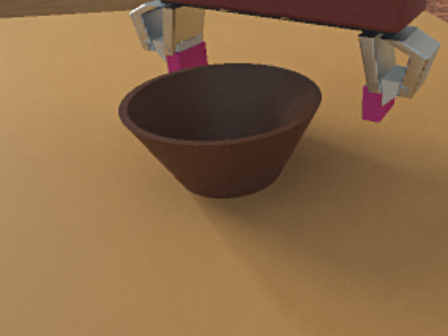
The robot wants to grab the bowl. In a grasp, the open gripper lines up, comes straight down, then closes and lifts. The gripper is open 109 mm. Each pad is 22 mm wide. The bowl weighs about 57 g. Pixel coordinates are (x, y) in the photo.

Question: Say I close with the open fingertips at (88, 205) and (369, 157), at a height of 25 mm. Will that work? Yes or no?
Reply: No
